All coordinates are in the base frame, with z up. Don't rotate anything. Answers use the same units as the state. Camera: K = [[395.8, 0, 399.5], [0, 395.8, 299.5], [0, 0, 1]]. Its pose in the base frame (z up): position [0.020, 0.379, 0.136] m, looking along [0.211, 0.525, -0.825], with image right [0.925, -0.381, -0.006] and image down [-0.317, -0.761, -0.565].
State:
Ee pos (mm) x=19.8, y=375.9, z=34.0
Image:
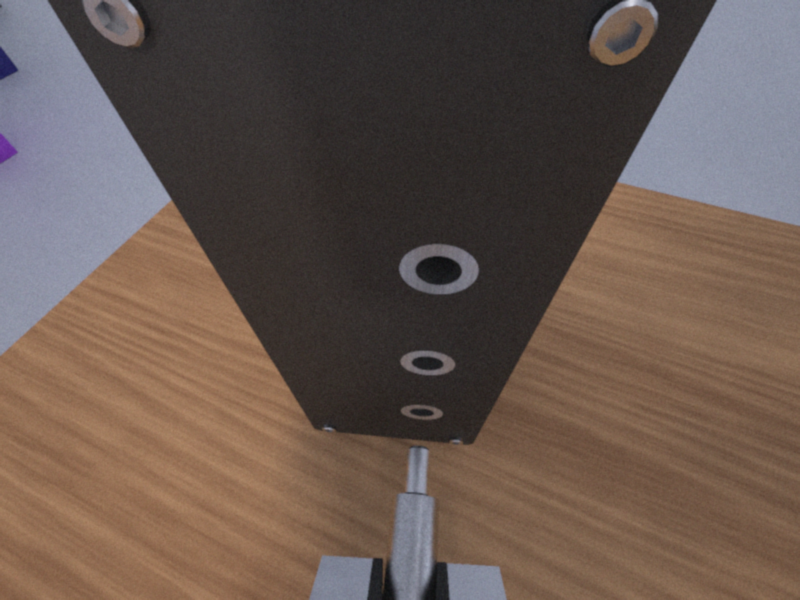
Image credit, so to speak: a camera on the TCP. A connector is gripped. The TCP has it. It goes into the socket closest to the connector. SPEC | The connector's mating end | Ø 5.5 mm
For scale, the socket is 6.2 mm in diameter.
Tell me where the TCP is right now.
x=19.8, y=375.9, z=34.0
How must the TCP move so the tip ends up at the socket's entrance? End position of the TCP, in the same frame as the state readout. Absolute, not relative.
x=23.8, y=383.4, z=34.0
